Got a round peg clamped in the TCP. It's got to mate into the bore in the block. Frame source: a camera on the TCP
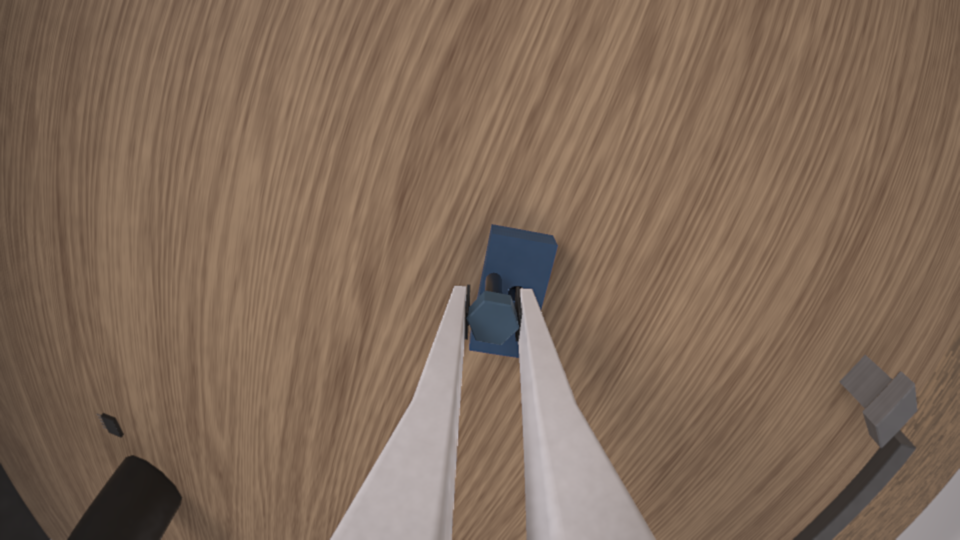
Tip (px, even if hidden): [493, 279]
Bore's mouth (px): [516, 293]
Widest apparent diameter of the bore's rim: 17 px
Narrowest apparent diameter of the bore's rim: 15 px
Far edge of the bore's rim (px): [517, 301]
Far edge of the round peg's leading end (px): [494, 286]
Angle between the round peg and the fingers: 12°
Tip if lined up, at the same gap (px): [516, 296]
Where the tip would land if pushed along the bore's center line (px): [493, 277]

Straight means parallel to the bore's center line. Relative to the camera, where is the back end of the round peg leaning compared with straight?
Toward the camera

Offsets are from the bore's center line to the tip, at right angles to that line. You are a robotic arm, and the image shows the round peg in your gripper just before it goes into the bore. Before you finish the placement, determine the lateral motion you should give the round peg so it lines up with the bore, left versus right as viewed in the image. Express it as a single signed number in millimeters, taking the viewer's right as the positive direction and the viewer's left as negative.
+8 mm

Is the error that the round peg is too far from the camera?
No
